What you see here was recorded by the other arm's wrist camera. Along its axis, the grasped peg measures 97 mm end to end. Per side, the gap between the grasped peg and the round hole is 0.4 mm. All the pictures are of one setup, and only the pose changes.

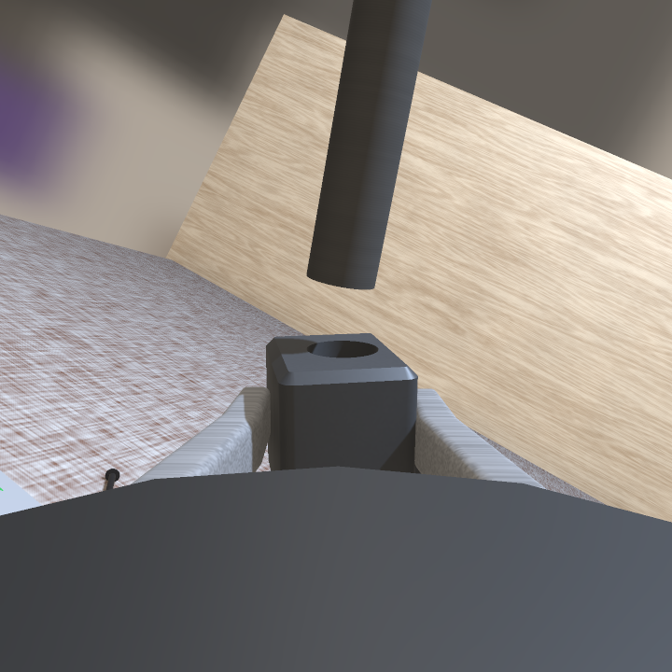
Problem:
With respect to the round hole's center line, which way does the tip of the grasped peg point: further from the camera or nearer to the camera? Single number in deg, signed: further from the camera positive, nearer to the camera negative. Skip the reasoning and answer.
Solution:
+2.0
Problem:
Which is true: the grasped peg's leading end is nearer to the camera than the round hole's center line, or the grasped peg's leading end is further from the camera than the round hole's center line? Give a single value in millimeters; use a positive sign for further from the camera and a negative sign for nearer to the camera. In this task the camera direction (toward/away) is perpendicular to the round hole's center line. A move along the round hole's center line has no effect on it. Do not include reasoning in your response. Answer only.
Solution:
+2.0
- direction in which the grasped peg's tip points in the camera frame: [-0.18, 0.95, 0.25]

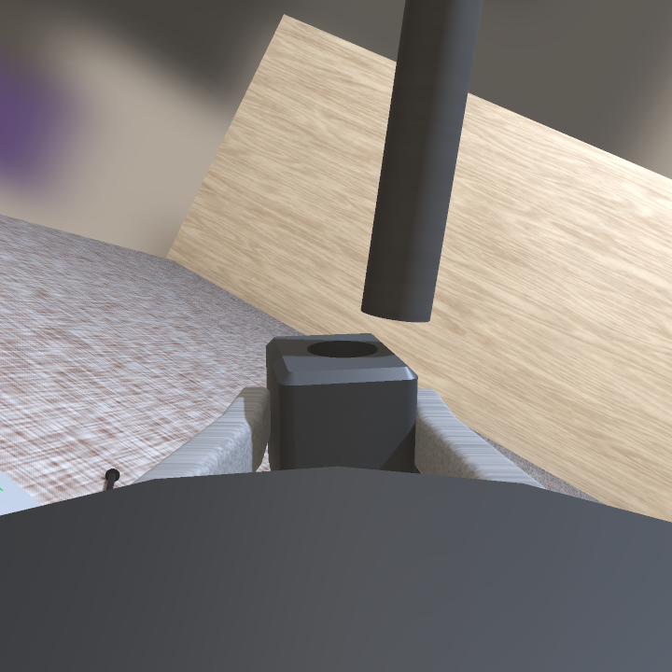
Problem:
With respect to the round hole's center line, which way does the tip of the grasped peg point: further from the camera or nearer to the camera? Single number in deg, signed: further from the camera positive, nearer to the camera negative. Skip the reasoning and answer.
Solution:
-1.8
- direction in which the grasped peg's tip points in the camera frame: [-0.13, 0.97, 0.19]

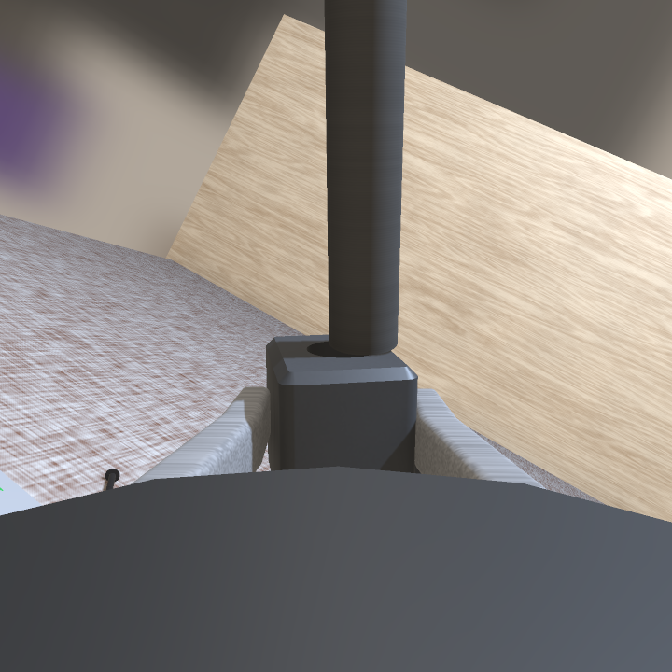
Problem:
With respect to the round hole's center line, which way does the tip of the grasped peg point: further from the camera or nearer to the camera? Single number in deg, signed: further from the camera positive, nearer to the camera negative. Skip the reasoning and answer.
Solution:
+8.1
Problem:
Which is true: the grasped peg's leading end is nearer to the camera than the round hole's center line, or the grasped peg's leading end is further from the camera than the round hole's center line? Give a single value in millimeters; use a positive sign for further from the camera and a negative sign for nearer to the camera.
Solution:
+1.3
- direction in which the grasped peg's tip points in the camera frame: [0.01, 0.94, 0.35]

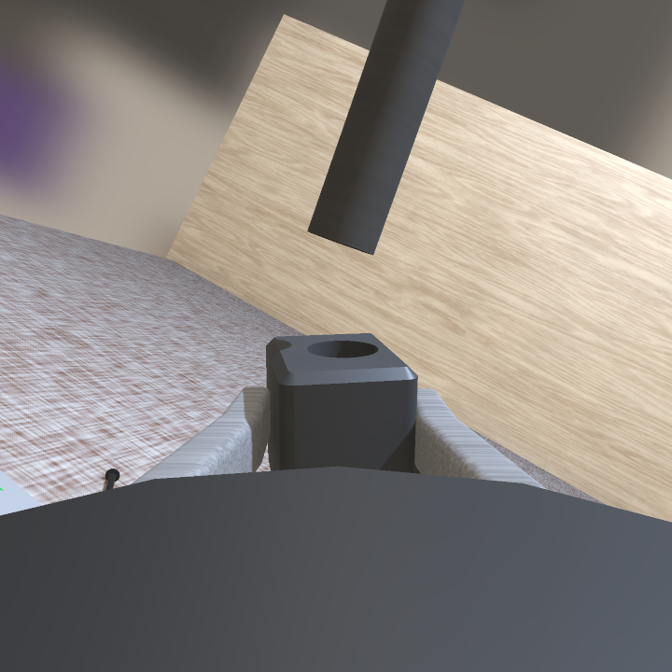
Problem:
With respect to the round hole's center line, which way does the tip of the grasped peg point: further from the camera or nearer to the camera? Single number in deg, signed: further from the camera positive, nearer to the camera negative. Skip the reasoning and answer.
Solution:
-5.6
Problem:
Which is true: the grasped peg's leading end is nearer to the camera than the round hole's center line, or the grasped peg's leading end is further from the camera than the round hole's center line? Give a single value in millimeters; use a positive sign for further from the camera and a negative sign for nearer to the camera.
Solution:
+2.1
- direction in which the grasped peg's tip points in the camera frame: [-0.33, 0.93, 0.12]
